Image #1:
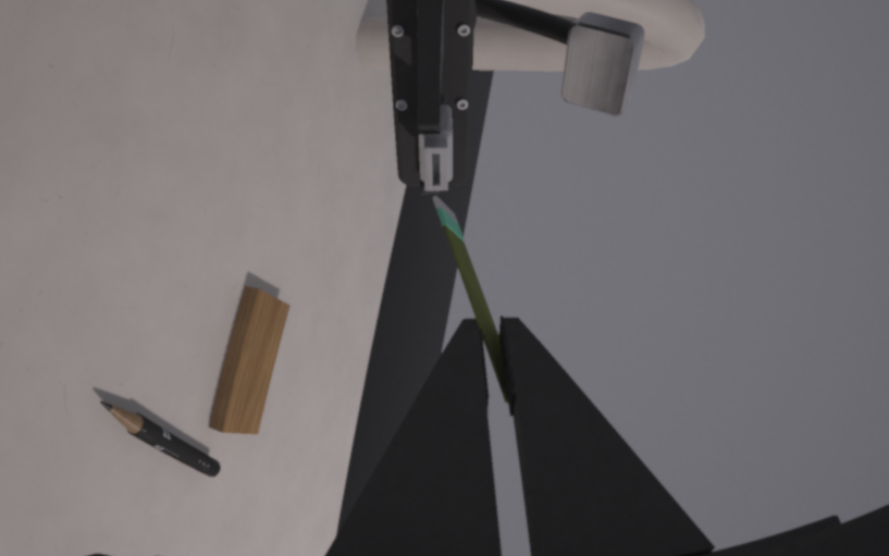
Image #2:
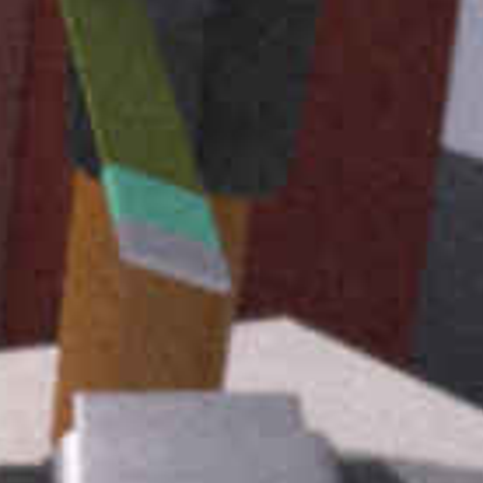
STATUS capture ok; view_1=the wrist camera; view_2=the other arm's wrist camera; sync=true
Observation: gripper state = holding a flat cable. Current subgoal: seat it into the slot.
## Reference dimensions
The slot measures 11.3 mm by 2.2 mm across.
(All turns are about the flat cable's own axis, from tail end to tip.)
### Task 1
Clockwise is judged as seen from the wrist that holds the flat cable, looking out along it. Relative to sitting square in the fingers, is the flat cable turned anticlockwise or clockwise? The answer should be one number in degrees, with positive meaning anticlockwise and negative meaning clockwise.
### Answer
29.8

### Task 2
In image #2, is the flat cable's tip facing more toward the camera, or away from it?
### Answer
toward

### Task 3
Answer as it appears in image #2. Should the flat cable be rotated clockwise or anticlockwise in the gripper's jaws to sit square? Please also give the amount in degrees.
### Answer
29.8° anticlockwise

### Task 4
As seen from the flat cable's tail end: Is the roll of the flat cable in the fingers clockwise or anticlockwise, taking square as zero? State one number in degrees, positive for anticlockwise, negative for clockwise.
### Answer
29.8

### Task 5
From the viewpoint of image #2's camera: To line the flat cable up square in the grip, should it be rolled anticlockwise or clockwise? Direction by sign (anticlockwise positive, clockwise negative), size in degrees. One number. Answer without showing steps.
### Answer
29.8
